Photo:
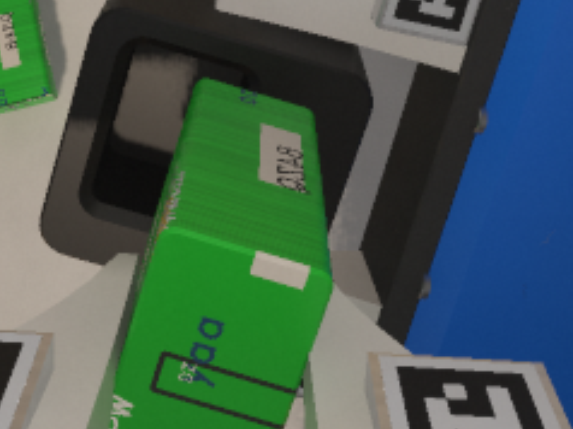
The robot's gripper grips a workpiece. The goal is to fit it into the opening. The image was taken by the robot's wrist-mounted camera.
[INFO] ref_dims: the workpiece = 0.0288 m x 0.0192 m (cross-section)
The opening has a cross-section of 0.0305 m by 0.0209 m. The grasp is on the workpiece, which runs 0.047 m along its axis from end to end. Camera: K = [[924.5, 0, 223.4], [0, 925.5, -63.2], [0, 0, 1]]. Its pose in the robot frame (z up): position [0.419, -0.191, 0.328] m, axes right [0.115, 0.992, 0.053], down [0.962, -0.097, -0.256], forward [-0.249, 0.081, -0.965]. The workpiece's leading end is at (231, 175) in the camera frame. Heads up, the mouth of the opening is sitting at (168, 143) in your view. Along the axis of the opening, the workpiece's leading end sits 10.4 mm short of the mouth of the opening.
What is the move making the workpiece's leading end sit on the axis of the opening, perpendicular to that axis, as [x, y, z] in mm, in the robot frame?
[-1.7, -10.8, -0.9]
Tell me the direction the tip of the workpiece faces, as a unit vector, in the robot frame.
[-0.42, 0.15, -0.90]
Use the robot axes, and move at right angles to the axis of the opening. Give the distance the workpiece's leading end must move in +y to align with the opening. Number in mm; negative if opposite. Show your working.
Move right ≈ -10.9 mm, along [0.25, 0.97, 0.02]
Move away from the camera ≈ 1.3 mm, along [0.85, -0.21, -0.47]
y: -10.9 × 0.97 + 1.3 × -0.21 = -10.8 mm
=> -10.8
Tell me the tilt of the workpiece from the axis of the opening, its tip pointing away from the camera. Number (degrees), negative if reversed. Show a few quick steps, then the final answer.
If it were straight, the workpiece would be seen about 28° from end-on
It's seen about 25° from end-on
Its tail end leans 28 - 25 = 3° toward the camera, so its tip points away from the camera
=> 3
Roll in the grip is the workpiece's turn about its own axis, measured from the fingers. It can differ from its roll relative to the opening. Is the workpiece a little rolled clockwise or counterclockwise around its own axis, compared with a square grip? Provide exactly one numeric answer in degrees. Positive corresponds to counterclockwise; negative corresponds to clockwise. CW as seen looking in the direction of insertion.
-14
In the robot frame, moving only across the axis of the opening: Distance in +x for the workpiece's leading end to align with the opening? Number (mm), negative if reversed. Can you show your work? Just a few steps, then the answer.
Move right ≈ -10.9 mm, along [0.25, 0.97, 0.02]
Move away from the camera ≈ 1.3 mm, along [0.85, -0.21, -0.47]
x: -10.9 × 0.25 + 1.3 × 0.85 = -1.6 mm
=> -1.6
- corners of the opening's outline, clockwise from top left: (132, 44), (253, 79), (203, 238), (86, 204)
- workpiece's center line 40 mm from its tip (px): (215, 328)
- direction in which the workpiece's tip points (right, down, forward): [0.05, -0.19, 0.98]
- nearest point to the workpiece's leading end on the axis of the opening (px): (161, 172)
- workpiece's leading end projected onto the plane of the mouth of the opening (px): (233, 145)
